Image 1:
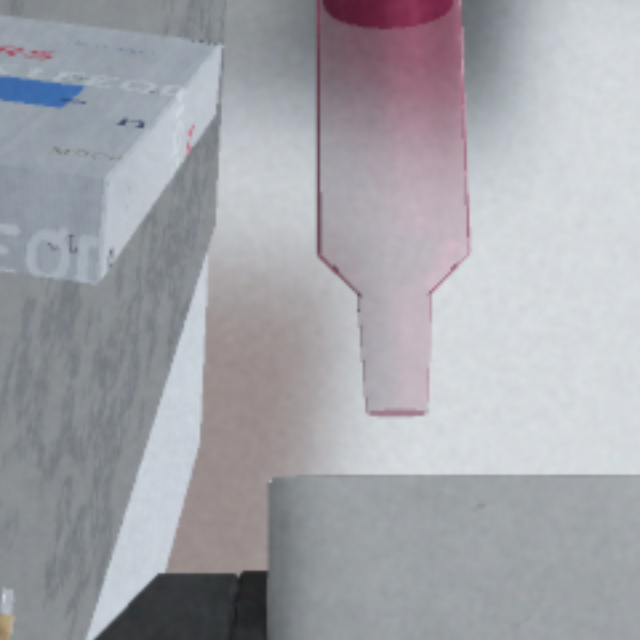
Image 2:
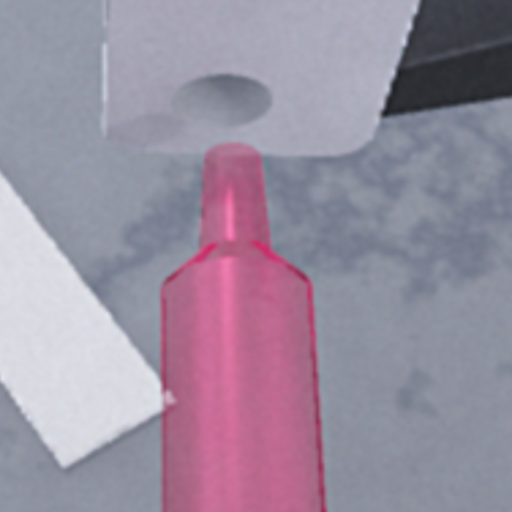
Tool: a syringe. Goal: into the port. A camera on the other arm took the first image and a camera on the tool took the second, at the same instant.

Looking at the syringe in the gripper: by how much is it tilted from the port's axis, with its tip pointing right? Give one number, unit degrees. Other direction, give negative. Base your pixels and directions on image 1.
0.0
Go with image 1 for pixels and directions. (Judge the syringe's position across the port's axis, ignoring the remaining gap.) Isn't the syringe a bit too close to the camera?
Yes
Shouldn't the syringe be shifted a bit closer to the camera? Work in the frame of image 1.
No
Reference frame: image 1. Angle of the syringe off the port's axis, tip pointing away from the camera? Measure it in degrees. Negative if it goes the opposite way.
0.1
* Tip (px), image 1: (397, 413)
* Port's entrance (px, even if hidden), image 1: (393, 491)
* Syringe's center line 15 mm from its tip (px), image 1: (392, 214)
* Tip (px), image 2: (232, 156)
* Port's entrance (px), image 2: (222, 101)
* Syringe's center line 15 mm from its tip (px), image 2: (237, 328)
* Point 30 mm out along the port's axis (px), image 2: (231, 451)
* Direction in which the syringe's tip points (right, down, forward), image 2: [0.03, -0.86, 0.51]
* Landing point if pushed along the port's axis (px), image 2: (230, 99)
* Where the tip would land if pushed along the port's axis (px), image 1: (398, 490)
